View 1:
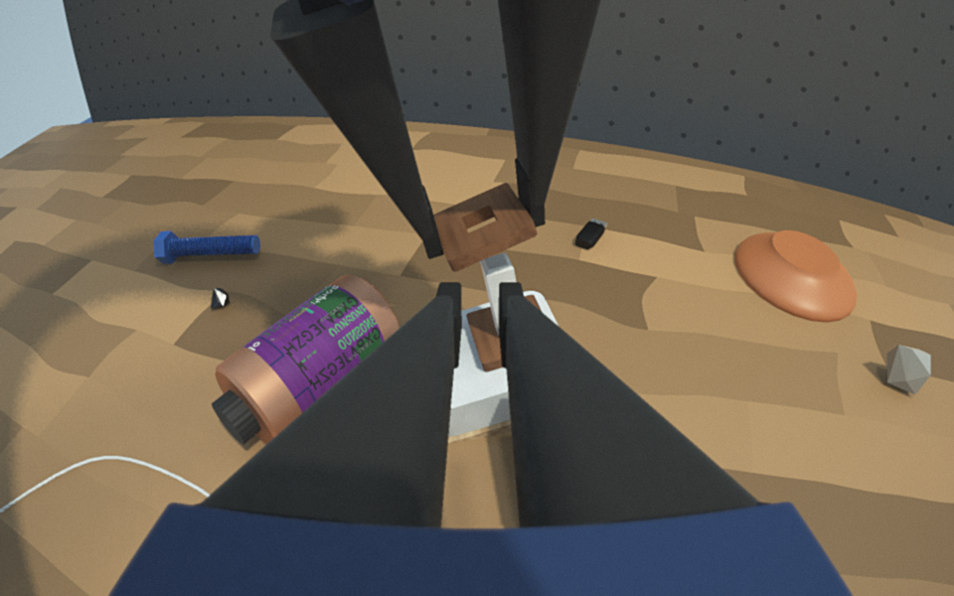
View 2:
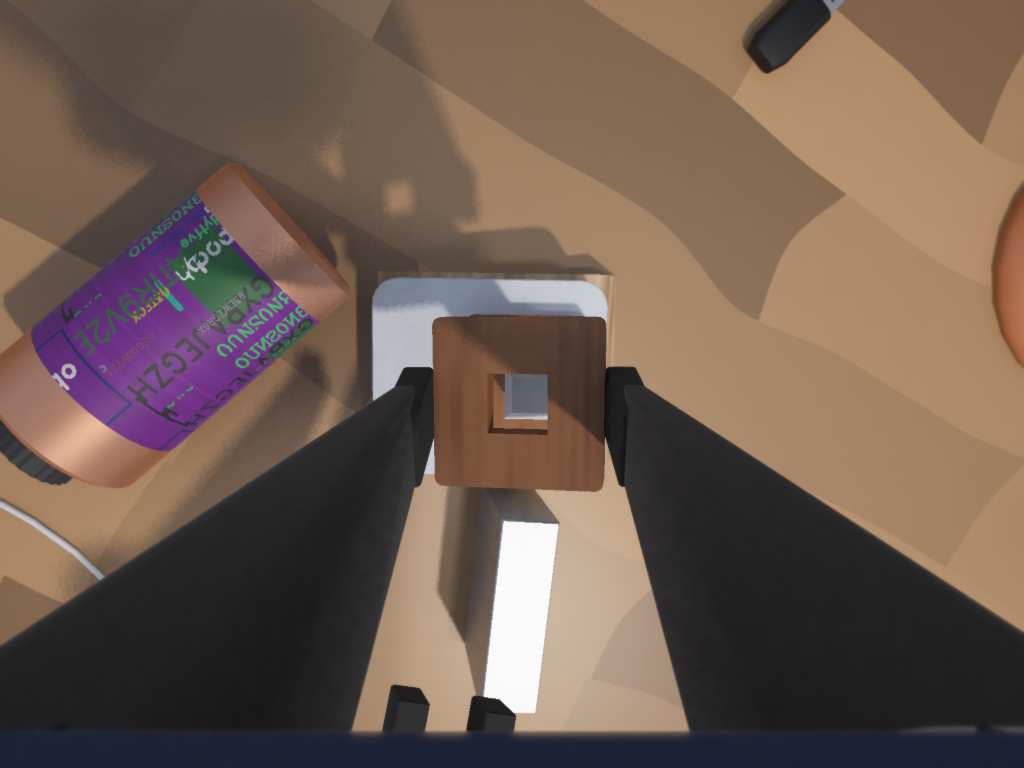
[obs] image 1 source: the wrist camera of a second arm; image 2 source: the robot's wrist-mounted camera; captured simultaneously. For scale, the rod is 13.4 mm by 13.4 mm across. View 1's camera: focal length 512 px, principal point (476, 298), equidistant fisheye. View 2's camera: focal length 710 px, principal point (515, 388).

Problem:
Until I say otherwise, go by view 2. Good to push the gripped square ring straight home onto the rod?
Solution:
Not yet. Tilt the gripped square ring's tail end 9 deg right, pivoting on its leading end. Shift the gripped square ring 2.1 mm right and 1.4 mm toward the bottom of the picture. Then push it straight on.

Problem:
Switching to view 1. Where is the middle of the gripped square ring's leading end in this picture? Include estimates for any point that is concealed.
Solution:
(484, 230)

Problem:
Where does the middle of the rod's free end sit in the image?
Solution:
(495, 261)

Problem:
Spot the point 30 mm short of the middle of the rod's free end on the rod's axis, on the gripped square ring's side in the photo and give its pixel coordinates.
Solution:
(485, 208)

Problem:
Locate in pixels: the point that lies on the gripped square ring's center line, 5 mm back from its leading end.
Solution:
(480, 222)

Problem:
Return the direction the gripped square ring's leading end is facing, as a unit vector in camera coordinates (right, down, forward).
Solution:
[0.33, 0.68, 0.65]

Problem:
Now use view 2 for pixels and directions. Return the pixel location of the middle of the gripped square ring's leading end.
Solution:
(521, 400)

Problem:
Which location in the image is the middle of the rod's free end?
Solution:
(529, 395)

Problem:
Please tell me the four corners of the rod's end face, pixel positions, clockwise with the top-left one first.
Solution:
(512, 377), (547, 378), (547, 413), (511, 412)

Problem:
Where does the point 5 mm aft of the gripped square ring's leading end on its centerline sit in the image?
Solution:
(518, 402)

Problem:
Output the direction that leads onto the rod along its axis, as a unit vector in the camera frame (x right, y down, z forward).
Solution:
[0.01, -0.13, 0.99]

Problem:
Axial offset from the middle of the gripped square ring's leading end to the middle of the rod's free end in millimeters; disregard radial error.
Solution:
17.9 mm

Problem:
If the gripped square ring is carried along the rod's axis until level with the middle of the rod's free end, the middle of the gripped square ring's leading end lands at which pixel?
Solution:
(521, 390)

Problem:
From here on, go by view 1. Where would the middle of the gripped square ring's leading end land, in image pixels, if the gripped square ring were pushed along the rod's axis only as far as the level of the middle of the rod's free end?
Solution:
(490, 261)

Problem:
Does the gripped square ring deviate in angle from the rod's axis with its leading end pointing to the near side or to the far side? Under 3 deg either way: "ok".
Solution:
ok
